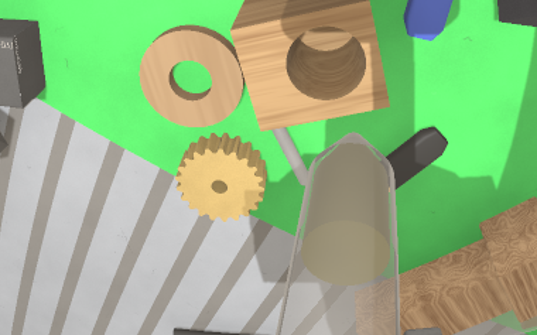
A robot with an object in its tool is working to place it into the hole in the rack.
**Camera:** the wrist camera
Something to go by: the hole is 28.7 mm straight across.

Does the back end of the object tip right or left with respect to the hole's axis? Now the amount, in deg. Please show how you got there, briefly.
Leading end at (353, 140)
50 mm back along its center line: (347, 228)
If it were straight, that would be at (361, 231)
The difference has a component of 14.0 px left
At about 3.52 px/mm, that's 14.0 / 3.52 = 4.0 mm
Its back end leans asin(4.0 / 50) = 5° that way, so its leading end points right
=> left, 5 degrees
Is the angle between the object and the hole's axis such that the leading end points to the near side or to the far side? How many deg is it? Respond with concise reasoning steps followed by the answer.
If it were straight, the object would be seen about 31° from end-on
It's seen about 30° from end-on
Its back end leans 31 - 30 = 1° to the near side, so its leading end points to the far side
=> far side, 1 degree
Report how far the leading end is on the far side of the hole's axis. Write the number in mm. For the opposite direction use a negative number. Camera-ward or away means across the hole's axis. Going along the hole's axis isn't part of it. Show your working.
Leading end at (353, 140), hole at (326, 64)
Gap along the axis ≈ 9.3 mm
Pushed straight in, it lands at (352, 128)
Its miss has a component of 65.4 px to the far side
Scale that way ≈ 2.44 px/mm
Offset = 65.4 / 2.44 = 26.8 mm
=> +26.8
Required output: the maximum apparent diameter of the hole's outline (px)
80 px
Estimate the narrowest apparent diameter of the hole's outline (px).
73 px
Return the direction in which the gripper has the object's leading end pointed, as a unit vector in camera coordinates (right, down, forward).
[0.13, -0.39, 0.91]
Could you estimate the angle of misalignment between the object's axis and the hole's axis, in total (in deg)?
5 degrees
